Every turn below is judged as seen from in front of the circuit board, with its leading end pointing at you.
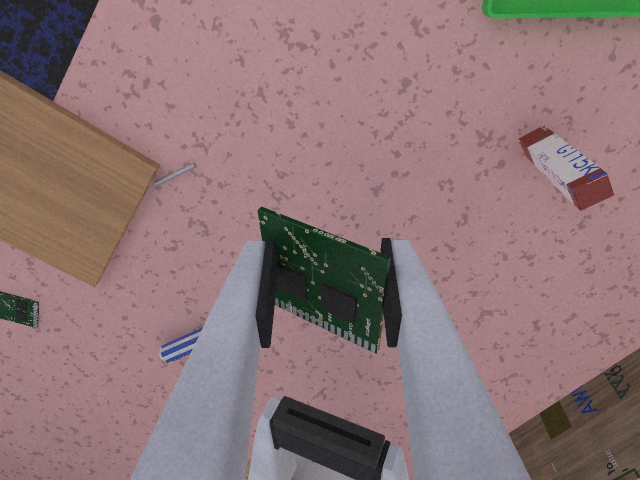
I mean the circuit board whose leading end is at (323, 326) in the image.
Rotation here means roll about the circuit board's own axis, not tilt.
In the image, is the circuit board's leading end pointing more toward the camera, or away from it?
away
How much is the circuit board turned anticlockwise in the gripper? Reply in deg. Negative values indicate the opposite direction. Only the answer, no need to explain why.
30
